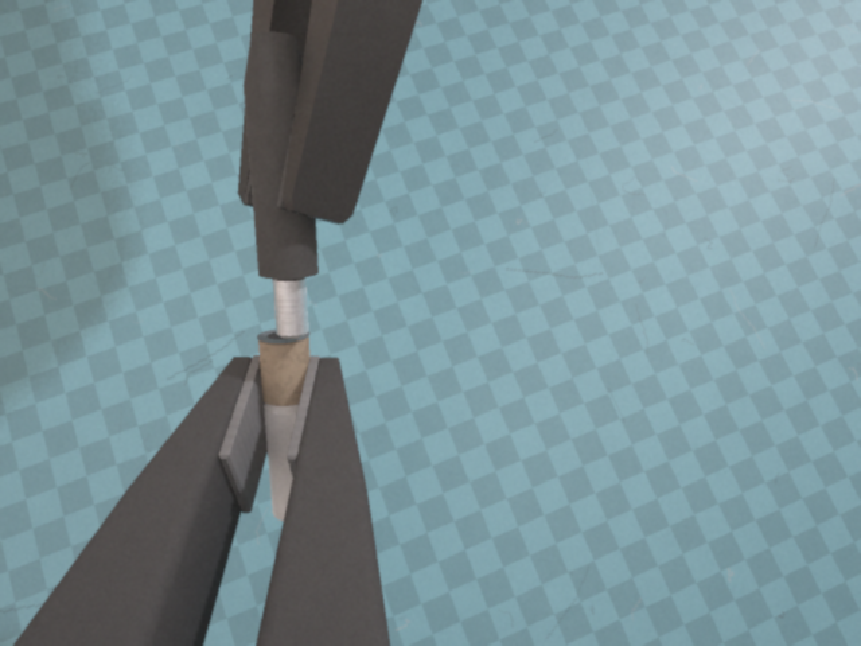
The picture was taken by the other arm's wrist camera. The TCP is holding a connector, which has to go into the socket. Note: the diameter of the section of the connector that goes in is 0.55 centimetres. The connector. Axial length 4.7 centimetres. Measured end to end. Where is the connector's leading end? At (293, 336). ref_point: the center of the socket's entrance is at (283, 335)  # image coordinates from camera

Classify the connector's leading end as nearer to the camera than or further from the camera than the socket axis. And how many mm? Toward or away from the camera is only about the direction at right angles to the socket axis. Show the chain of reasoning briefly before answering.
Leading end at (293, 336), socket at (283, 335)
Gap along the axis ≈ 1.3 mm
Pushed straight in, it lands at (293, 343)
Its miss has a component of 8.2 px nearer to the camera
Scale that way ≈ 1.62 px/mm
Offset = 8.2 / 1.62 = 5.1 mm
Answer: Nearer, 5.1 mm

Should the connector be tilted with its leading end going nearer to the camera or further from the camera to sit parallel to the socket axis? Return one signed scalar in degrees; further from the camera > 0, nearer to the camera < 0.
0

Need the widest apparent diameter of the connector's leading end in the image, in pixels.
22 px

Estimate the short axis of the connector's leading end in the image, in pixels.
6 px

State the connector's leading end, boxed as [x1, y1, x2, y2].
[281, 332, 304, 339]

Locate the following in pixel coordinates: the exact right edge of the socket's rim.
(299, 334)

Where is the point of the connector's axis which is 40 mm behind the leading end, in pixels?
(276, 87)

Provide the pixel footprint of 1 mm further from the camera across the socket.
1.6

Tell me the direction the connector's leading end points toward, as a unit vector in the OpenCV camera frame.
[0.00, 0.96, 0.28]

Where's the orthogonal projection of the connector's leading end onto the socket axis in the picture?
(283, 328)

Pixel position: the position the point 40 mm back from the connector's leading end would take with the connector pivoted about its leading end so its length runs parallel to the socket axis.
(276, 87)
